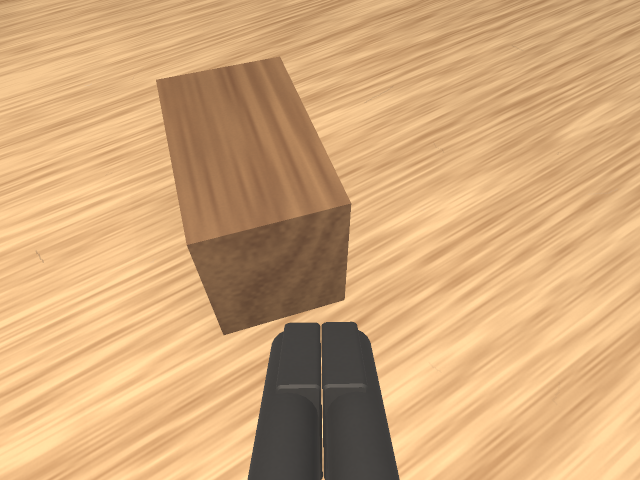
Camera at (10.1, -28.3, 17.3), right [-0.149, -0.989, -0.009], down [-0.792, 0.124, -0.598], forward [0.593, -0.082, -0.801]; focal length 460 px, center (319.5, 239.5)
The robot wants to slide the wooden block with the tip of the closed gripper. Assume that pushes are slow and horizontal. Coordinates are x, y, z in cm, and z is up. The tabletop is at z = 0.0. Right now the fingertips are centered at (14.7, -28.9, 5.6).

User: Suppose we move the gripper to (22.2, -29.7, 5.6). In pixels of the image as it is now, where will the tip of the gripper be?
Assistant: (310, 163)

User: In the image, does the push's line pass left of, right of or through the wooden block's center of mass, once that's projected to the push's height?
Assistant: Right of it

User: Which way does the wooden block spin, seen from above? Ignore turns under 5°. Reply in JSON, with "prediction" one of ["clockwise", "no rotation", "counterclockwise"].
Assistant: {"prediction": "counterclockwise"}

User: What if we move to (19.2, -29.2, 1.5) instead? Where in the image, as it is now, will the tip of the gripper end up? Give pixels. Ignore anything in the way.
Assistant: (312, 296)

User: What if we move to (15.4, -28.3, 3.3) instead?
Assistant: (300, 376)

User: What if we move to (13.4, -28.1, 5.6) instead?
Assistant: (295, 420)
